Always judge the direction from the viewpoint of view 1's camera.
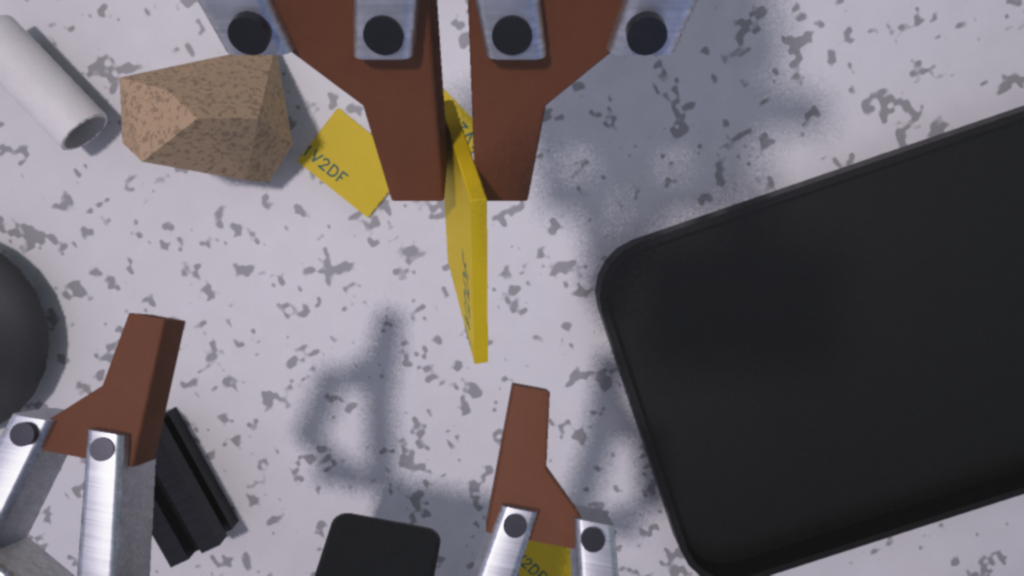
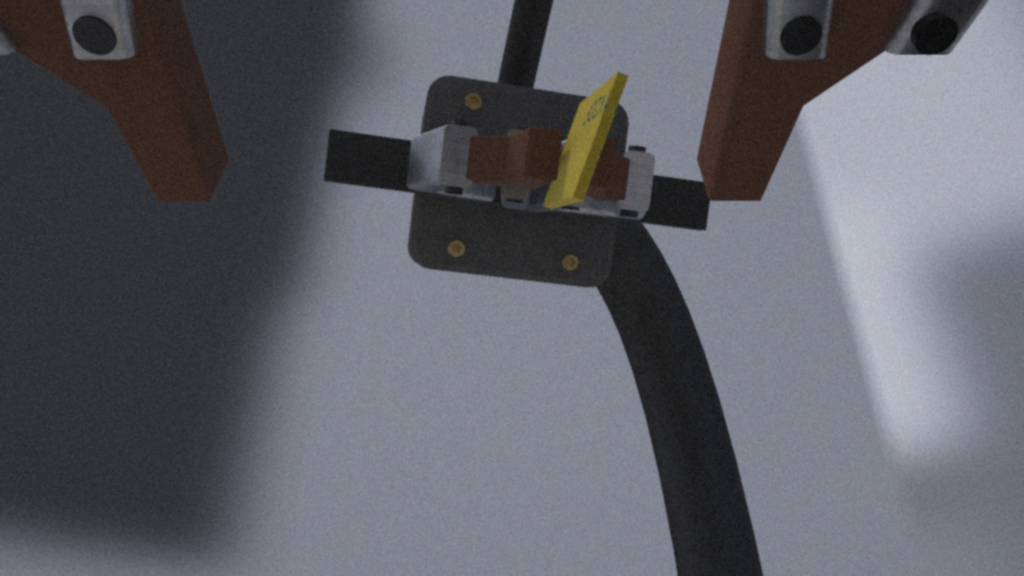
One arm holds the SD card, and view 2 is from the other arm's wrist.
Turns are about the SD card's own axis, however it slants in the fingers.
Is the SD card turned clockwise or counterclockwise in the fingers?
counterclockwise
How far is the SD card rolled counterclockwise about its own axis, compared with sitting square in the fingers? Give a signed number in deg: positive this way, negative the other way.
13
